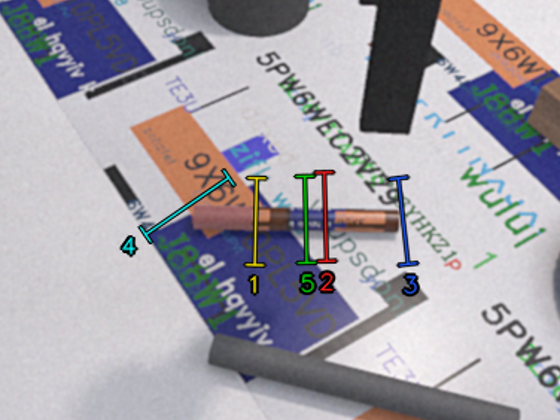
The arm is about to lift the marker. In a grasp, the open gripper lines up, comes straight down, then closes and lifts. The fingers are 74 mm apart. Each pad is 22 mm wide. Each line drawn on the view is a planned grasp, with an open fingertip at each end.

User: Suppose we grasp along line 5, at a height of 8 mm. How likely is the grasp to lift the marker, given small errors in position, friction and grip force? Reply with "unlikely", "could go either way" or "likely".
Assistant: likely
